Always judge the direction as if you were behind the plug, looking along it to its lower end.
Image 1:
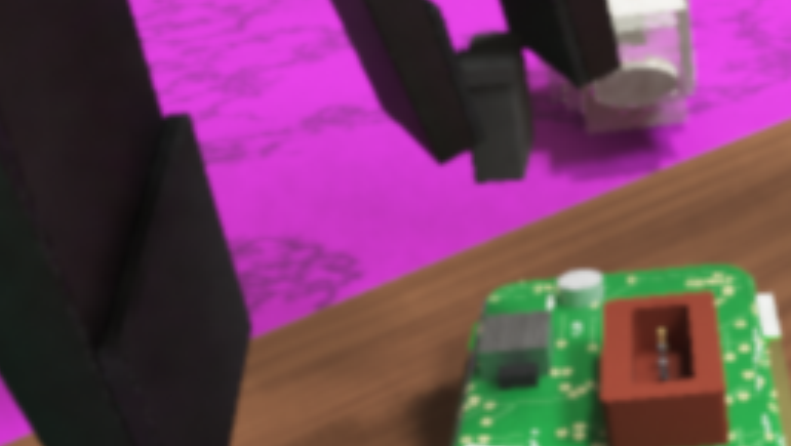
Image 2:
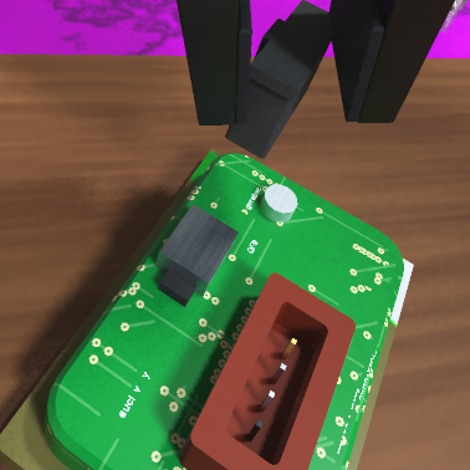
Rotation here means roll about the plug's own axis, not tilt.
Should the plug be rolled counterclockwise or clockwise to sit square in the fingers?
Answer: Counterclockwise
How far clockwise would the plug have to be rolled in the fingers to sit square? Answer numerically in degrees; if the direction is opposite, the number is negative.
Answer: -28
